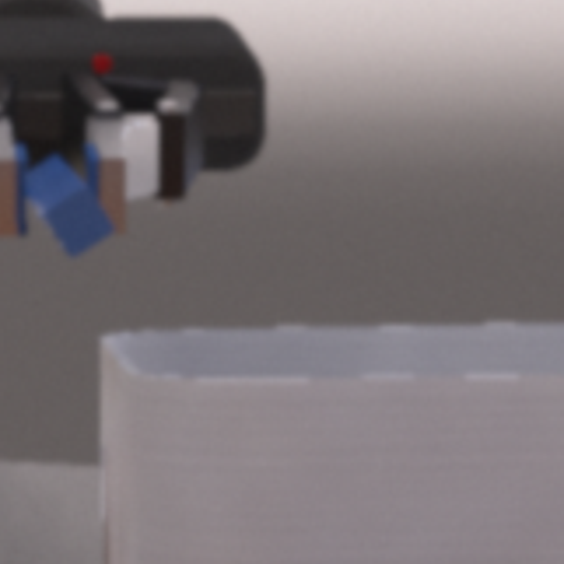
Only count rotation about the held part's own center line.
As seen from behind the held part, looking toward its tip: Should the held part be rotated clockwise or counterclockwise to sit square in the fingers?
counterclockwise
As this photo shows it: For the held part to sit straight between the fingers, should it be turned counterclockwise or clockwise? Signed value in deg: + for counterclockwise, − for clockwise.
-32
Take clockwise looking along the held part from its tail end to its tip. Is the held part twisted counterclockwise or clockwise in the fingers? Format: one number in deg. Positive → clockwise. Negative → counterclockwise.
32
